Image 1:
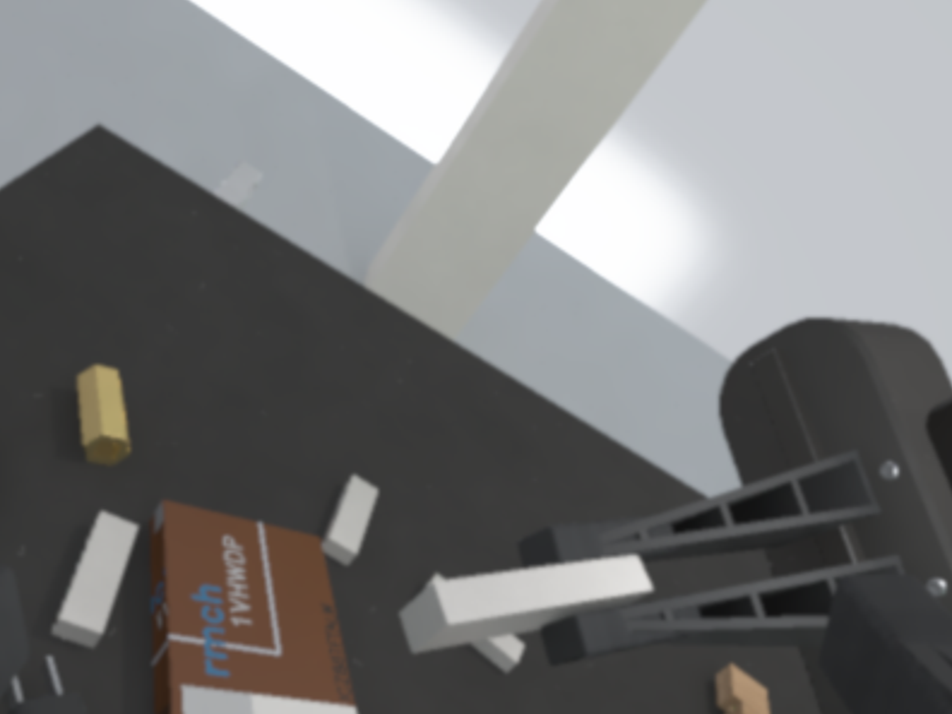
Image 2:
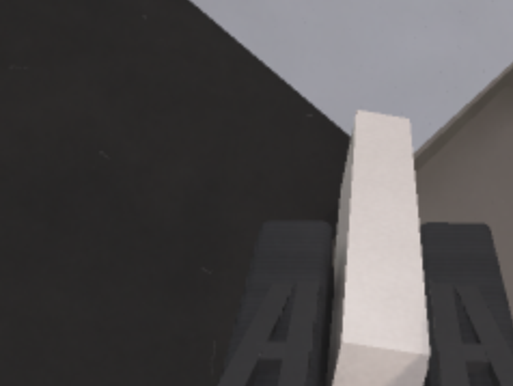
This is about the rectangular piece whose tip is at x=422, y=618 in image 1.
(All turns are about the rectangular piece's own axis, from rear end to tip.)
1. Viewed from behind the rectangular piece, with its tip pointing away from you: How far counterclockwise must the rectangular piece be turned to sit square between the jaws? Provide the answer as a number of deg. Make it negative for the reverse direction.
10
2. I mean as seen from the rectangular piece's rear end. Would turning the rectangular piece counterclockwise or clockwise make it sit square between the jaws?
counterclockwise
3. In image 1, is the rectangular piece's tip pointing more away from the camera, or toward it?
toward
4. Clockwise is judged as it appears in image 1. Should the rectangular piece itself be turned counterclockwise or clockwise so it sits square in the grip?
clockwise
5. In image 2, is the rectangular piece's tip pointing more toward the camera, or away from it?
away
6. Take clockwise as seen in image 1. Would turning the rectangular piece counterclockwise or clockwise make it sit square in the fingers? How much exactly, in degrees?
clockwise, 10°
